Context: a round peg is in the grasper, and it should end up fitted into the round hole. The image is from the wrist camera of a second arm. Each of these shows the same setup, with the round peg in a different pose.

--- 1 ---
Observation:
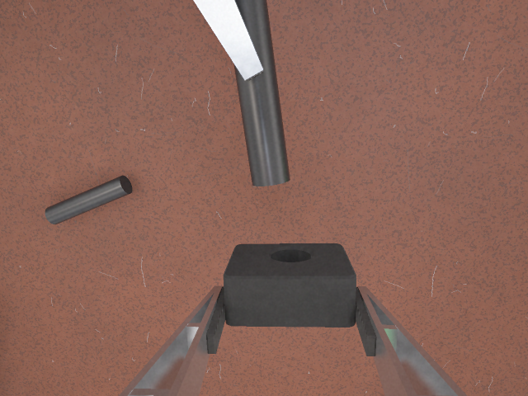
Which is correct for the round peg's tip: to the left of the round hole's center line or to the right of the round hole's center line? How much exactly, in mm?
left, 6 mm

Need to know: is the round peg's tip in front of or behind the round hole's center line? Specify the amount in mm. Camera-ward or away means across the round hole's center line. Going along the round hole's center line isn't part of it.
behind, 4 mm

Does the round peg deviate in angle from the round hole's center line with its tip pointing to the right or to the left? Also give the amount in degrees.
right, 6.5°

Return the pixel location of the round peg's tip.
(271, 181)

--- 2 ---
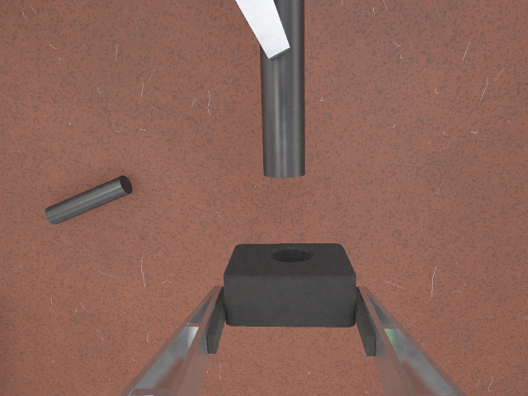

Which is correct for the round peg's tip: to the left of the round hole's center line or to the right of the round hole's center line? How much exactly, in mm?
left, 2 mm

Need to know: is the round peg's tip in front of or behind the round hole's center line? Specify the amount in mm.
in front, 5 mm

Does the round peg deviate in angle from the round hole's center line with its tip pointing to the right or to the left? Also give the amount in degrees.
left, 0.1°

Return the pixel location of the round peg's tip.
(284, 174)

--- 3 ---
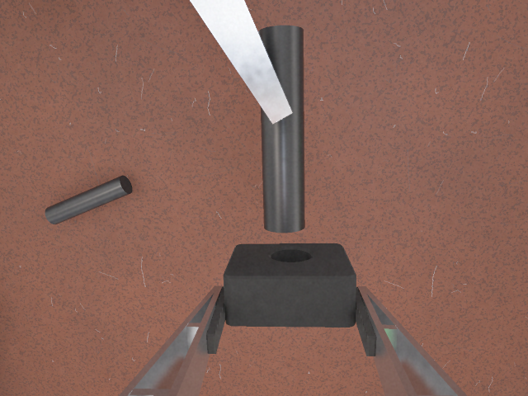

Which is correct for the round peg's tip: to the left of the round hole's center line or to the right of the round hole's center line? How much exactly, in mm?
left, 2 mm

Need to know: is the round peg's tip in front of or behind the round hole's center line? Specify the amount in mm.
in front, 7 mm

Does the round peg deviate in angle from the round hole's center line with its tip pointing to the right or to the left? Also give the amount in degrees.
0.0°

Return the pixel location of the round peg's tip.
(284, 226)

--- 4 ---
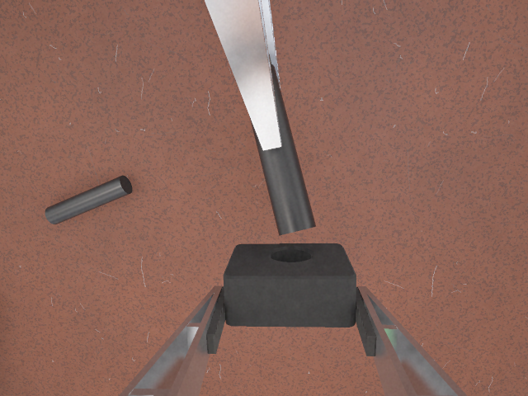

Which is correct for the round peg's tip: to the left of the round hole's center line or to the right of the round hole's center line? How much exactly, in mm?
right, 2 mm

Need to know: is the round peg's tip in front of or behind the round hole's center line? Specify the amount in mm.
behind, 2 mm

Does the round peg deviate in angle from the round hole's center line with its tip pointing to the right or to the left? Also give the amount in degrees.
right, 13.5°

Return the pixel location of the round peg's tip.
(297, 231)

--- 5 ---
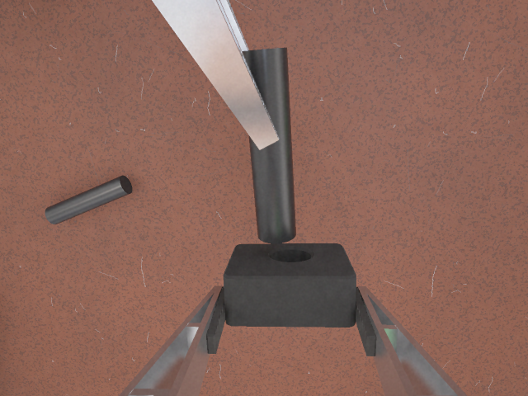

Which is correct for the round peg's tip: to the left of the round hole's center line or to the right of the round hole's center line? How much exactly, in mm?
left, 5 mm

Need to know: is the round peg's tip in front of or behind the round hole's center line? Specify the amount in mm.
0 mm

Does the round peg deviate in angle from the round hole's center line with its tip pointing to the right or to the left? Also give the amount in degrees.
right, 2.2°

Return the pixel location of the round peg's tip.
(276, 234)
